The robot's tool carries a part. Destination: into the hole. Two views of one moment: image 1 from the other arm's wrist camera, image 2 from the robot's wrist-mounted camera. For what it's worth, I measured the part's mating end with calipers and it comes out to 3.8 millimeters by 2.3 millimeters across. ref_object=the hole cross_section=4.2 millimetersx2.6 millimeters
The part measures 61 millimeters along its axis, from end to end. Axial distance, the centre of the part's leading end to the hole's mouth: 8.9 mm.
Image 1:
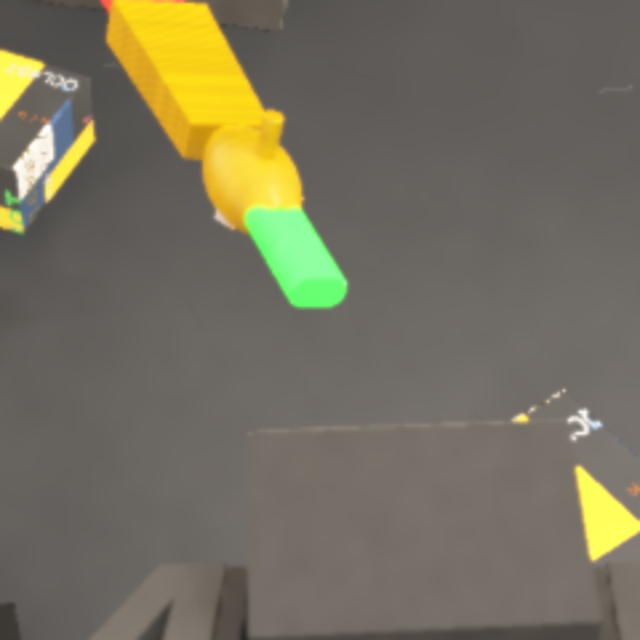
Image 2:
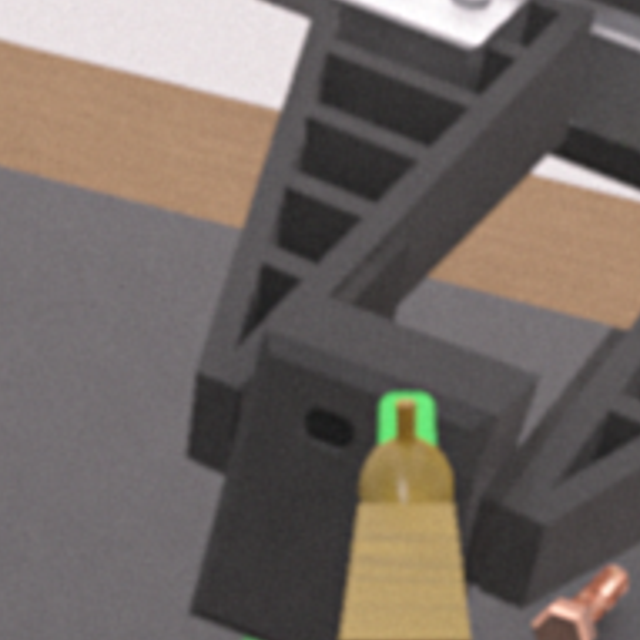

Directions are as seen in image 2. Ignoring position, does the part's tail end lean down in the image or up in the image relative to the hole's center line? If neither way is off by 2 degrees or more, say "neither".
down
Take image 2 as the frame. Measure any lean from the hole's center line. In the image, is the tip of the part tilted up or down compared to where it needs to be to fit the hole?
up
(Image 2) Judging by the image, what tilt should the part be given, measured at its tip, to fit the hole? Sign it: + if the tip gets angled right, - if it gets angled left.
16°
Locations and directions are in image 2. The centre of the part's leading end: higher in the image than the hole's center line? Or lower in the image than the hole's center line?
higher
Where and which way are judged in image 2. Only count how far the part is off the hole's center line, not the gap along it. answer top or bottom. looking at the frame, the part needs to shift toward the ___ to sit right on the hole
bottom
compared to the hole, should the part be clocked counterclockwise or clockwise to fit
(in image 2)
clockwise
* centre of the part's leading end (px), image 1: (318, 292)
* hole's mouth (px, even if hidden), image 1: (442, 465)
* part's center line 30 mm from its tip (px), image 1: (177, 58)
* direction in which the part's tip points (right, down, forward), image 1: [0.39, 0.67, -0.63]
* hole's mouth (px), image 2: (328, 429)
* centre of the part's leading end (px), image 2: (407, 407)
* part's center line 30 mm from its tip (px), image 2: (405, 616)
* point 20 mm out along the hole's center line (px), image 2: (235, 495)
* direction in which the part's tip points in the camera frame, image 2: [0.01, -0.52, 0.86]
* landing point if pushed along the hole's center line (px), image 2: (440, 381)
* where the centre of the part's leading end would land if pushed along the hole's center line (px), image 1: (323, 398)
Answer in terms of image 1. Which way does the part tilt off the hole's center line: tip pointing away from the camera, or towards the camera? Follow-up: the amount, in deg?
towards, 5 degrees
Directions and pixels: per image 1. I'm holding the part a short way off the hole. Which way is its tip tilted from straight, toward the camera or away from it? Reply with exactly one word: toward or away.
toward
